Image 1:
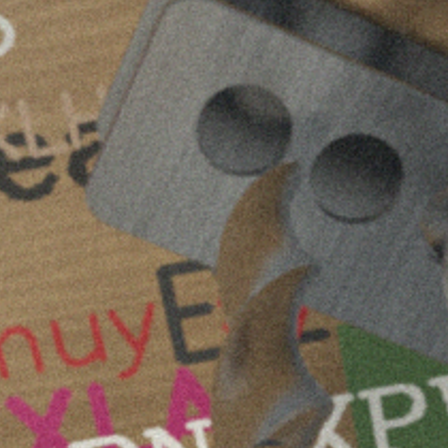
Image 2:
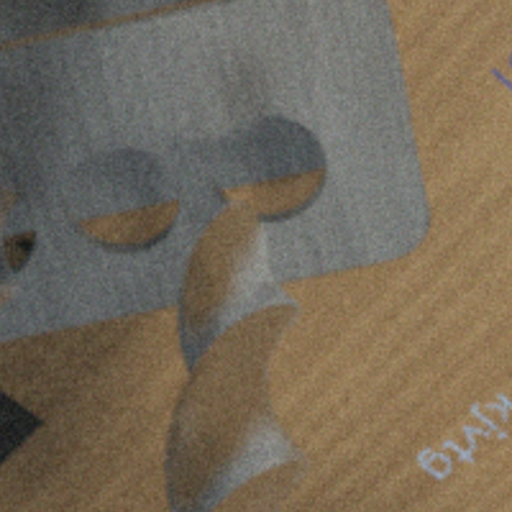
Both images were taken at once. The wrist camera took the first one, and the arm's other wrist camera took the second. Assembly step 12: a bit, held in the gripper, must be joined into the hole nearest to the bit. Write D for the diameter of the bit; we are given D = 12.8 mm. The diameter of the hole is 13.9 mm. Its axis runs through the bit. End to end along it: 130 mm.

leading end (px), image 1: (268, 197)
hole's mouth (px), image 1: (244, 131)
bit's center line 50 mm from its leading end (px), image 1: (272, 384)
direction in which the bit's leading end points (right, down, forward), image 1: [0.00, -0.45, 0.89]
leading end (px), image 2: (241, 254)
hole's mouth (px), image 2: (268, 169)
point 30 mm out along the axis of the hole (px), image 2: (270, 284)
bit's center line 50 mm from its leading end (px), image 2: (237, 477)
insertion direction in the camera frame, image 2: [0.00, -0.51, 0.86]
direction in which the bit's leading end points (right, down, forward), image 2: [0.00, -0.45, 0.89]
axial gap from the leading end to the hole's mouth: 22.6 mm
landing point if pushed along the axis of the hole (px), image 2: (241, 170)
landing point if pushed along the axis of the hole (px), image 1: (262, 143)

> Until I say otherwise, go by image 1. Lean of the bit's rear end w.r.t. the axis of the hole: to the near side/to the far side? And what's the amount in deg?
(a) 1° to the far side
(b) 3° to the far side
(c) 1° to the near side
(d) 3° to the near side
b

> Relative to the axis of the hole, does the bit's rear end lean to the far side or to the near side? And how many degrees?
far side, 3°

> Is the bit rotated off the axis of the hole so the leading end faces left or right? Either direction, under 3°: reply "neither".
neither

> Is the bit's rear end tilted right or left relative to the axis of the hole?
left

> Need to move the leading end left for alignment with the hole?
yes

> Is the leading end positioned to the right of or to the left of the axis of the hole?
right

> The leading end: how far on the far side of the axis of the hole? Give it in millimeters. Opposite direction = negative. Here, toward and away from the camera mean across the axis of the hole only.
2.1

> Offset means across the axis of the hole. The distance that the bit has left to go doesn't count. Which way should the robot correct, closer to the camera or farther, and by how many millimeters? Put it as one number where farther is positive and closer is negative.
-2.1 mm

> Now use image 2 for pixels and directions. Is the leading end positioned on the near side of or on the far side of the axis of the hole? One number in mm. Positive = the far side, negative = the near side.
0.1

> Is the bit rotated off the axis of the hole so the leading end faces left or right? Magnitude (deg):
0°
